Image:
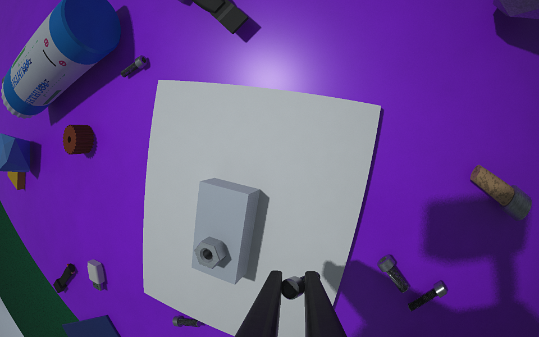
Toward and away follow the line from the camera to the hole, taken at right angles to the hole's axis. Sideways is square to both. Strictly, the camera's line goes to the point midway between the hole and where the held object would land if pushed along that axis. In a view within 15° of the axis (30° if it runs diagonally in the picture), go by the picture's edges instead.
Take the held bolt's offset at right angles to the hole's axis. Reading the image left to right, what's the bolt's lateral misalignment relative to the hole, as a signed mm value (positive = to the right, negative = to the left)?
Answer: +49.7 mm
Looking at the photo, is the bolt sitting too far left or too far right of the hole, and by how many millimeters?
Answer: Too far right, 49.7 mm
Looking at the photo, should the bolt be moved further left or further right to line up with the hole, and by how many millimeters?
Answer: Further left, 49.7 mm
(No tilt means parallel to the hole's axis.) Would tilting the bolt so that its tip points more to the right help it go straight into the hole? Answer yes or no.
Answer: no
